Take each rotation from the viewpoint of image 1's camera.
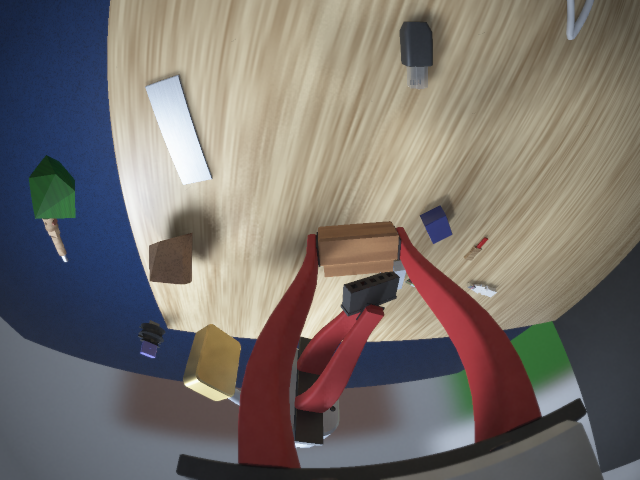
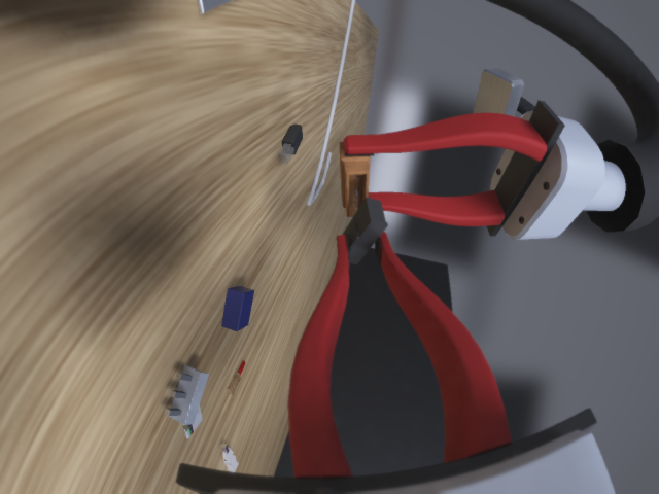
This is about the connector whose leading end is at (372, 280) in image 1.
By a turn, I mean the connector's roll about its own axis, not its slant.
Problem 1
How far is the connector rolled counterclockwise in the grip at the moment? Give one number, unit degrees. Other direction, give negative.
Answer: +24

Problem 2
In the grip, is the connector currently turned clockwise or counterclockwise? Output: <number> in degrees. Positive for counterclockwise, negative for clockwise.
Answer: +24
